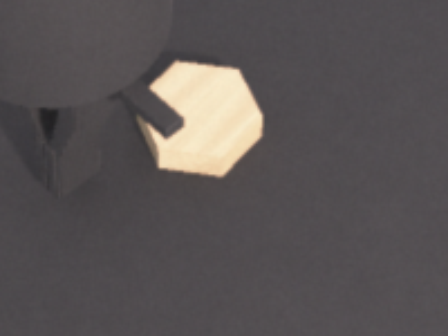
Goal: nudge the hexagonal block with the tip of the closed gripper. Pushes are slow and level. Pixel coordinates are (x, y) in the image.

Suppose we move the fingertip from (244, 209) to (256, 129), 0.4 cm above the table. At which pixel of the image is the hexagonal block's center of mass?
(198, 117)

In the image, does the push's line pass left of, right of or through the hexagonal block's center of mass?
Right of it

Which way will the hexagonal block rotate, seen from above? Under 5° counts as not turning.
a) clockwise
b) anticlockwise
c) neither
b
